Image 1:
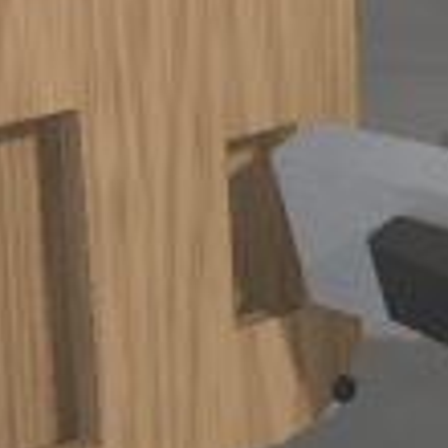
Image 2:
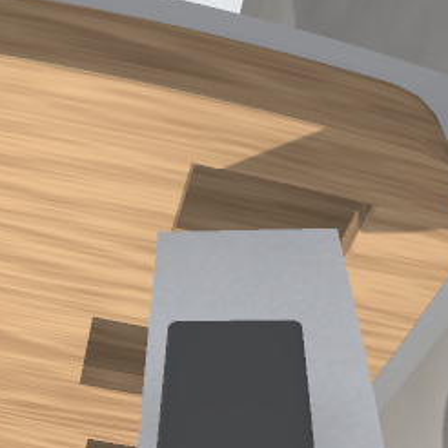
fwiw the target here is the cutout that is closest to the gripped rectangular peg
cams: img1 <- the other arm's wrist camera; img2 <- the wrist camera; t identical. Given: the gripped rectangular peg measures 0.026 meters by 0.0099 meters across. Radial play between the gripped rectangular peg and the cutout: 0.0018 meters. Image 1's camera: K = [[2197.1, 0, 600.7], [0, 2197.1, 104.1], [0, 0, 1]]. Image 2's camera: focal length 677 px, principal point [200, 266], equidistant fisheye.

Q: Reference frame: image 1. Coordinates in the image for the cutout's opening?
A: [269, 228]

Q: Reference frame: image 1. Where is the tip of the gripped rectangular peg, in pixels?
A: [314, 211]

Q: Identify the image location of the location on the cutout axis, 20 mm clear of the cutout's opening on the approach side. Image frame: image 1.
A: [357, 256]

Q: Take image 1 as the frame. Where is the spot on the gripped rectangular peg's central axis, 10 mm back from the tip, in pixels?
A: [363, 224]

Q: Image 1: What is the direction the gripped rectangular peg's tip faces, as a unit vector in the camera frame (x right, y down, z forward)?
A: [-0.79, -0.15, 0.60]

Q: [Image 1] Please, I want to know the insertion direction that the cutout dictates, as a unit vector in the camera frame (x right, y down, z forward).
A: [-0.74, -0.17, 0.65]

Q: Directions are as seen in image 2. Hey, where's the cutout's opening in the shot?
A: [273, 218]

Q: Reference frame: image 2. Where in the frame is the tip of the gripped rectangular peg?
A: [247, 256]

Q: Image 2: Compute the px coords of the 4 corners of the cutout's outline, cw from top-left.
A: [194, 166], [373, 207], [342, 265], [175, 230]

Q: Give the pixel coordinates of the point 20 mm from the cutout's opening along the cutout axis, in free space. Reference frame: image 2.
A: [280, 310]

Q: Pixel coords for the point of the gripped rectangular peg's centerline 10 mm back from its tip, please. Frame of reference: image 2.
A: [250, 302]

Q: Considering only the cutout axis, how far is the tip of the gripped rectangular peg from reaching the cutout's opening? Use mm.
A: 10.4 mm

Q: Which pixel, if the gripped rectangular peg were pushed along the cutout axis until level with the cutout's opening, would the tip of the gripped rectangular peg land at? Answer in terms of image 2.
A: [246, 211]

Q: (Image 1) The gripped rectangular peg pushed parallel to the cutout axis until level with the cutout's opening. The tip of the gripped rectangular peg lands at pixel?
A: [268, 198]

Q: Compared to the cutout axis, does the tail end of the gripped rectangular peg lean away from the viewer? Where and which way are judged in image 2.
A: No

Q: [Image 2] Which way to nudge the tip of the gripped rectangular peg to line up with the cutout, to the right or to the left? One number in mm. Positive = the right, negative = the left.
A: 4.3

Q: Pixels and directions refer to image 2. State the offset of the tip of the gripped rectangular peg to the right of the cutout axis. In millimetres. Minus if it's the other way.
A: -4.3

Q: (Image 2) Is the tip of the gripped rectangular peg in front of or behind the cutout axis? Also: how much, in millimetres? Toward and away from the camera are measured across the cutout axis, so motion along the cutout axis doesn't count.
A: 1.8 mm in front

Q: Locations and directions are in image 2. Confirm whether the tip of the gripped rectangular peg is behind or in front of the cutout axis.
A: In front

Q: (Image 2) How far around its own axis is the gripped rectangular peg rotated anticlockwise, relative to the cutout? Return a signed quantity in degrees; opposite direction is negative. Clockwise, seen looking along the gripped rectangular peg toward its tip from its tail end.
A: 16.6

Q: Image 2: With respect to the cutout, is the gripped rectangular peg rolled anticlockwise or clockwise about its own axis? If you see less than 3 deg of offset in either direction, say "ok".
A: Anticlockwise
